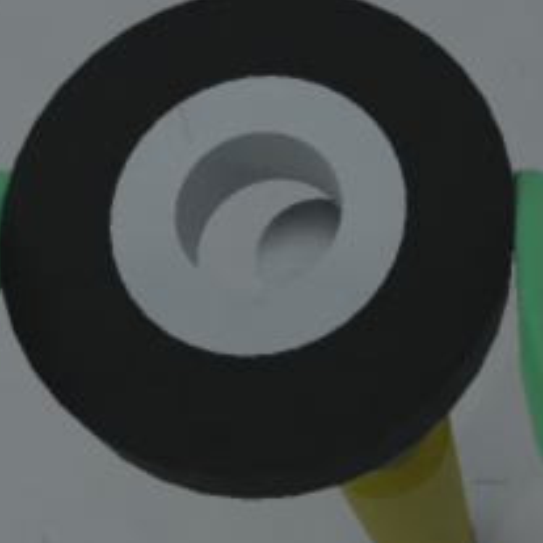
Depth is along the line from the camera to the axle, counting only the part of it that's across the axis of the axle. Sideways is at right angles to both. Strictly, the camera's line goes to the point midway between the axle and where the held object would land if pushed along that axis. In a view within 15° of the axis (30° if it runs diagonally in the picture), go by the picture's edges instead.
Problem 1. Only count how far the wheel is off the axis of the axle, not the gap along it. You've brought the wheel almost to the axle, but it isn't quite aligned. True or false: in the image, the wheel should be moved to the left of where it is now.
False
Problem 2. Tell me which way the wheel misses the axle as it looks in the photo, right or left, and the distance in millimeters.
Left, 2.7 millimeters
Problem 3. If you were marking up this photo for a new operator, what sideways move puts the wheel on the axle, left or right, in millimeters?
Right, 2.7 mm
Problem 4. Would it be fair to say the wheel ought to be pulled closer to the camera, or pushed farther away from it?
pulled
